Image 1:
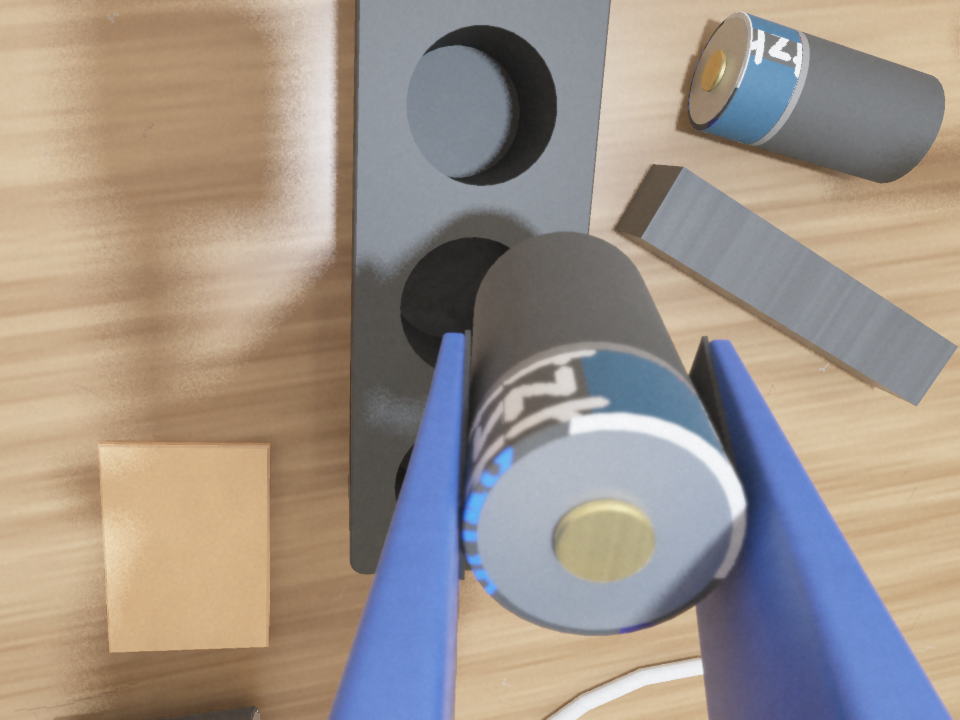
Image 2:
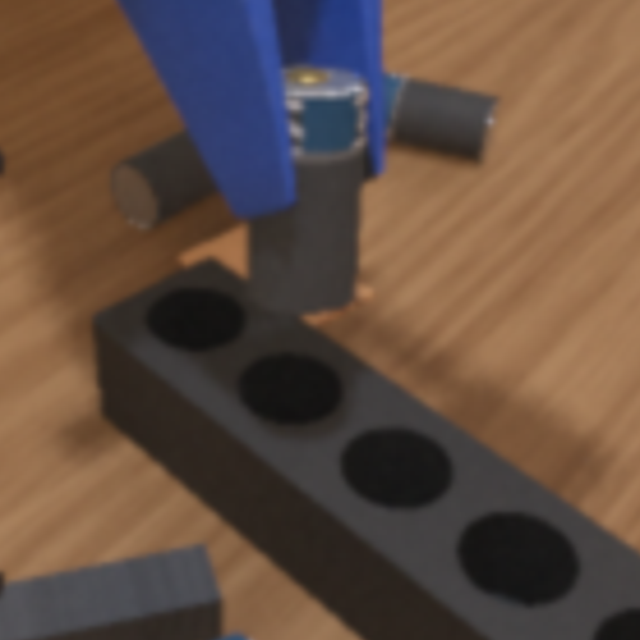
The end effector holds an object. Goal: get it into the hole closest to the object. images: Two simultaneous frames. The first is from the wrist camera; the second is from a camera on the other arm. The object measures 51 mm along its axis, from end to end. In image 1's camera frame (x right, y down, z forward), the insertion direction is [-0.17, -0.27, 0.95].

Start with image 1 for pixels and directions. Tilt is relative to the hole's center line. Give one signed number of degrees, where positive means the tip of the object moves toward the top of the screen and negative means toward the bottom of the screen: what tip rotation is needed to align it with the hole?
-11.5
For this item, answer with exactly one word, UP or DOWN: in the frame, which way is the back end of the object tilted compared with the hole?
DOWN
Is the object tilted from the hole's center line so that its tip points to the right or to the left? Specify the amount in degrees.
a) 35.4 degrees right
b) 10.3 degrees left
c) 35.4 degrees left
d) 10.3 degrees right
d
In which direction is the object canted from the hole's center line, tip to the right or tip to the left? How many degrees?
10.3 degrees right
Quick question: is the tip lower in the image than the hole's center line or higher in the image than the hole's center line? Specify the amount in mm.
7 mm higher
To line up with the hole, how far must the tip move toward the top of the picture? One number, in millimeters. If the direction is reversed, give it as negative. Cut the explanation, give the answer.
-7
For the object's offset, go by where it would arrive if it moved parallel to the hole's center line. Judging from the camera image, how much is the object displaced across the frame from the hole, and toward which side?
7 mm toward the right
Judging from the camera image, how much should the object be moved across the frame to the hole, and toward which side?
7 mm toward the left
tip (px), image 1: (561, 314)
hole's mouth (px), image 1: (471, 309)
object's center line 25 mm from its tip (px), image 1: (577, 399)
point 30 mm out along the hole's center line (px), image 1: (500, 347)
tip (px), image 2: (301, 294)
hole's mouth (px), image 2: (290, 388)
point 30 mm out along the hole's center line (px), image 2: (296, 299)
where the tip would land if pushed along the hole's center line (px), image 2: (292, 415)
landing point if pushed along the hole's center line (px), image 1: (507, 270)
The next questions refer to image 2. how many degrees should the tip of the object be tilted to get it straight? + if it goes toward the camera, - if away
-15.4°
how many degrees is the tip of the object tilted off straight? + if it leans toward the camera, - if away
+15.4°
